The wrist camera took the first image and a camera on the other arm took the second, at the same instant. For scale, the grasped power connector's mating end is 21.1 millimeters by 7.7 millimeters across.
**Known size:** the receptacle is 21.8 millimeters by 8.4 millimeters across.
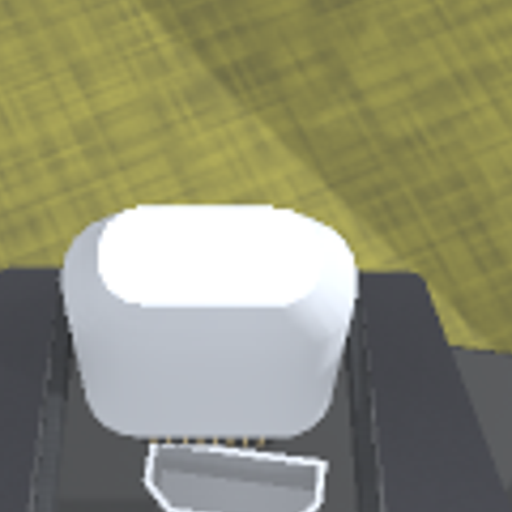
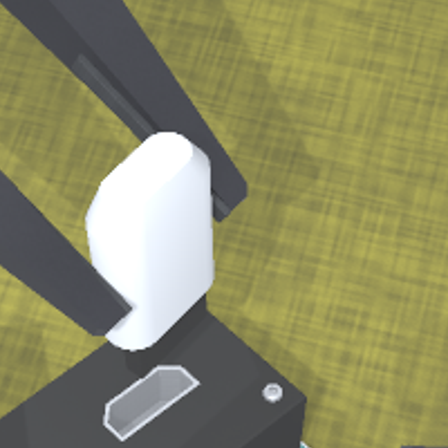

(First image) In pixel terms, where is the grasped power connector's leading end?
(208, 414)

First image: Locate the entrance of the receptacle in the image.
(233, 485)

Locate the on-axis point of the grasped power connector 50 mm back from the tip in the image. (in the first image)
(209, 264)

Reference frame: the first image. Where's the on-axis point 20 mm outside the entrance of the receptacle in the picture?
(229, 443)

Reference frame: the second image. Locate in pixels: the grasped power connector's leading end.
(161, 338)

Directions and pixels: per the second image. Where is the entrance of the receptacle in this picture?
(146, 398)

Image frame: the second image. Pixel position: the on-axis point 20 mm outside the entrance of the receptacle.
(144, 346)

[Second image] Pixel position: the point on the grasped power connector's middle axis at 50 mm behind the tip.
(146, 178)

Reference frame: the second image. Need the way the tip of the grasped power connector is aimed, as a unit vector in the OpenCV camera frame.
[0.13, 0.47, 0.87]

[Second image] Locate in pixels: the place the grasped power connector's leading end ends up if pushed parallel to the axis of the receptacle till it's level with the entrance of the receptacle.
(163, 397)

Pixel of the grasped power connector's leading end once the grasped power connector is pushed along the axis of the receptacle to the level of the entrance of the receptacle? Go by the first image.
(213, 465)

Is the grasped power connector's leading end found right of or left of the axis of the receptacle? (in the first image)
left

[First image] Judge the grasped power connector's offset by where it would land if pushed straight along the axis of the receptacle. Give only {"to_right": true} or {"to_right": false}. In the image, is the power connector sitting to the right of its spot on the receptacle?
{"to_right": false}

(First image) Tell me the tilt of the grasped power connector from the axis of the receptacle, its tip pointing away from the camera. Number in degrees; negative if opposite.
1.4

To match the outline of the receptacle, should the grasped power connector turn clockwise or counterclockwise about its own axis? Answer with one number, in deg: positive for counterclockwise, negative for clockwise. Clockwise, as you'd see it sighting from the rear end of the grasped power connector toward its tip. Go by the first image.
-8.1

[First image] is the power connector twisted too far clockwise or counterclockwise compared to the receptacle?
counterclockwise

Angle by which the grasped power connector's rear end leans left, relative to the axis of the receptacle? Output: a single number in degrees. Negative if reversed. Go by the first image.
-2.0

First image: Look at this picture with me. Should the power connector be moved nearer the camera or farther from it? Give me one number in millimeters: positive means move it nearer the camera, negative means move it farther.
+3.0 mm

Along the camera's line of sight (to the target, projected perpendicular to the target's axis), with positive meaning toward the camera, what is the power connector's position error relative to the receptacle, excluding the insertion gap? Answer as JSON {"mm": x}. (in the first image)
{"mm": -3.0}
